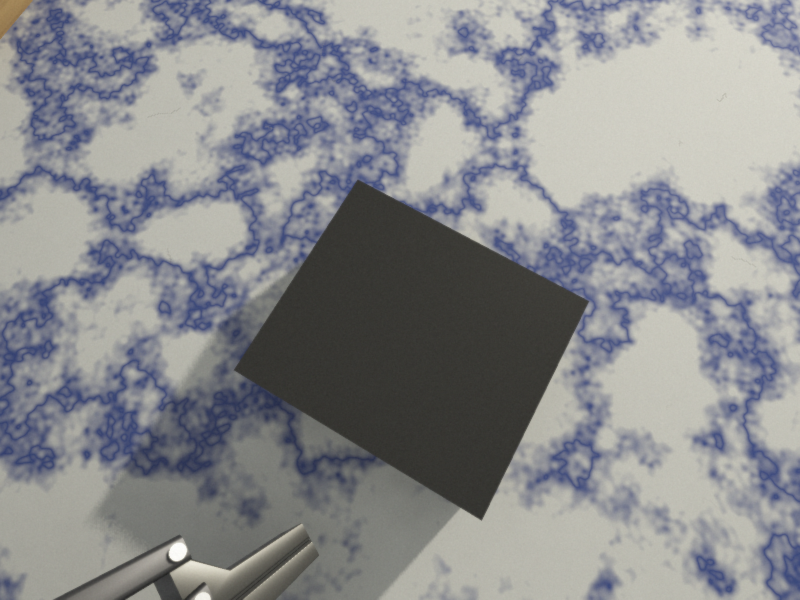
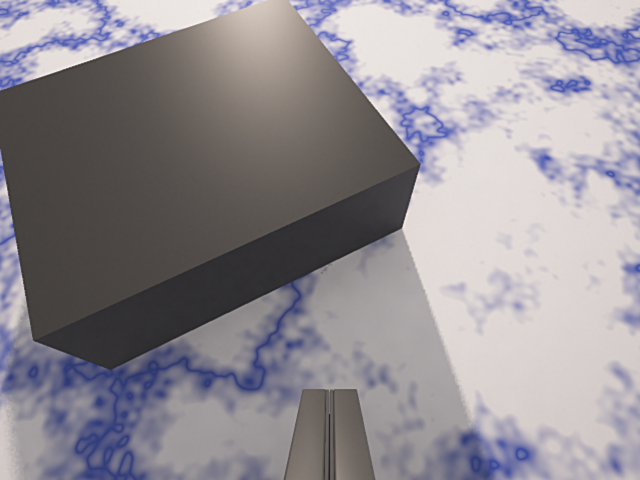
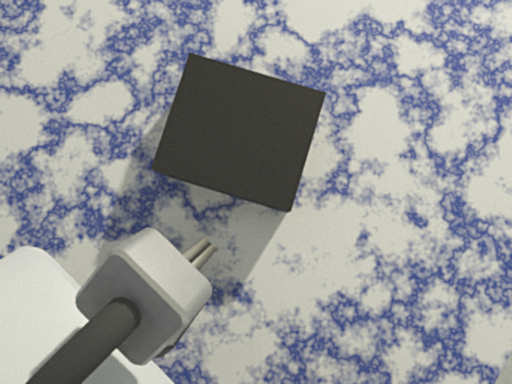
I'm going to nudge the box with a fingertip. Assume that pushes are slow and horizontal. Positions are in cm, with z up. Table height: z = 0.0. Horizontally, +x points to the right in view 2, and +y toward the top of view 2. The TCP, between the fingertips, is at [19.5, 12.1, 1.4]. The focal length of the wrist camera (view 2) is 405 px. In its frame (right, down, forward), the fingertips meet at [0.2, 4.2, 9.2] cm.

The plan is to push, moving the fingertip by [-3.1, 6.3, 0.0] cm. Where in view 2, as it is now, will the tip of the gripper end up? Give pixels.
[224, 197]

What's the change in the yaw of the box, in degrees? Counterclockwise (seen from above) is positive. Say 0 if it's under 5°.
0

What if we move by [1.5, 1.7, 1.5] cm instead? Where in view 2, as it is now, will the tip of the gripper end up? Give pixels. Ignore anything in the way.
[397, 331]
